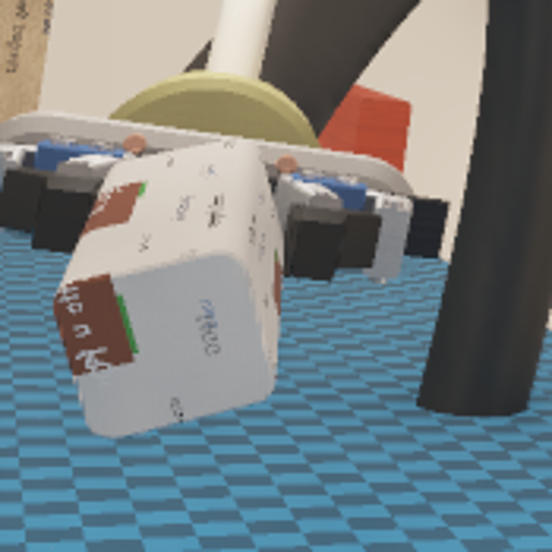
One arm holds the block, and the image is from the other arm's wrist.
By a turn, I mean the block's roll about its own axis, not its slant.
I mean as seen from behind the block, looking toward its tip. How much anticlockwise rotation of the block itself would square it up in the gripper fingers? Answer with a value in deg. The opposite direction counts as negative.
23

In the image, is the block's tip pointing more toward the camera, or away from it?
Toward

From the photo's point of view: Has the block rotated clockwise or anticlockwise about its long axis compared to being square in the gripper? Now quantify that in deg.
23° anticlockwise

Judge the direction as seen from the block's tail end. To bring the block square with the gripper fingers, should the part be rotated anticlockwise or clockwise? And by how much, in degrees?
23° anticlockwise
